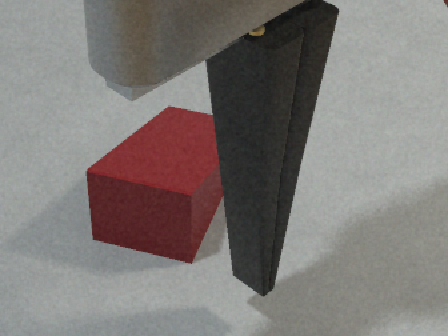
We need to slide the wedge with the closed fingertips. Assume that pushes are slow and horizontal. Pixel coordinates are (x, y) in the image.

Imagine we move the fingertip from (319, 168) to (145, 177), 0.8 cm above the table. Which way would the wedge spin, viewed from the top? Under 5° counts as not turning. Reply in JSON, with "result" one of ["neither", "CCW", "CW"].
{"result": "CCW"}
